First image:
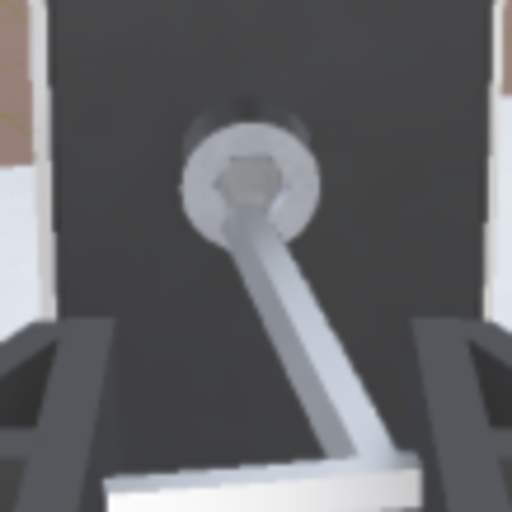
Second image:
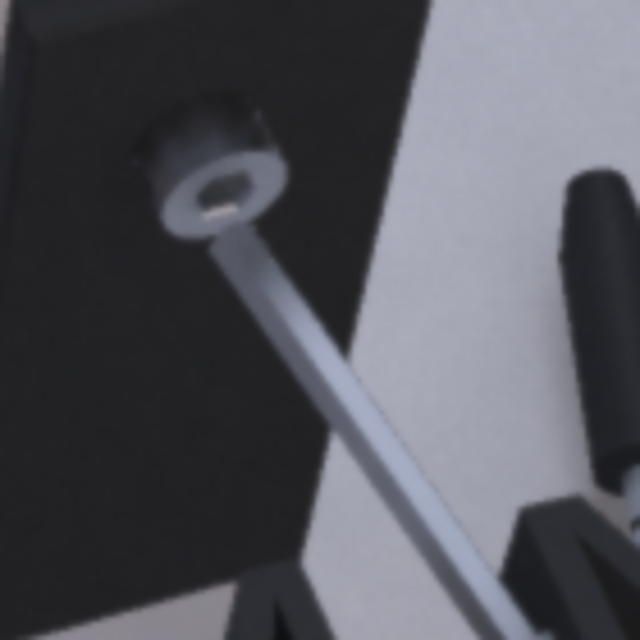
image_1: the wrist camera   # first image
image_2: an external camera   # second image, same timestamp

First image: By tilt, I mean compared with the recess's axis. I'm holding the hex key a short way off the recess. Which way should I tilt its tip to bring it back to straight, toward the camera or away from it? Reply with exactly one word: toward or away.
toward
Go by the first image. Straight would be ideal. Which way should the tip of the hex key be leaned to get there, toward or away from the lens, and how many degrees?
Toward the lens, 2°
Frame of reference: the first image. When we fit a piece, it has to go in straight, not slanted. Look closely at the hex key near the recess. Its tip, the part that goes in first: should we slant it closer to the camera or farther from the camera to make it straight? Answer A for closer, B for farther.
A
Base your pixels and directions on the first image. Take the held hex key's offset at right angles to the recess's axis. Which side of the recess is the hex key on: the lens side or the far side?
the far side
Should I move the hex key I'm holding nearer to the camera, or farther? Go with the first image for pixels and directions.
I should move it nearer.
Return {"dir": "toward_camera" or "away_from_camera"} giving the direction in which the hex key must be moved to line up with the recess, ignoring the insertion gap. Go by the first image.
{"dir": "toward_camera"}
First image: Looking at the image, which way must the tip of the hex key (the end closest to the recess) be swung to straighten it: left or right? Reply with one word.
right
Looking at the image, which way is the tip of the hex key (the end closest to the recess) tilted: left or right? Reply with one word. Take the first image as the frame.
left
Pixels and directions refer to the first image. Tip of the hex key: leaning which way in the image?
Left
